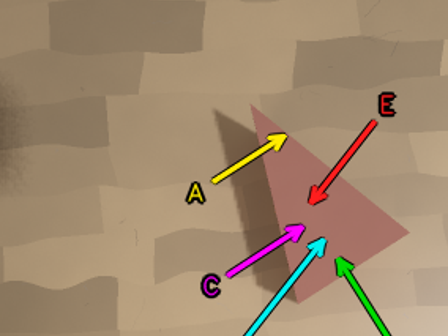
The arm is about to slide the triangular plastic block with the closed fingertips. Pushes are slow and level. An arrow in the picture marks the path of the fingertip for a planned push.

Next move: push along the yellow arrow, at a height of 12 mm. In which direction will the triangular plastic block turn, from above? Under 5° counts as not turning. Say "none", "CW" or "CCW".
CW
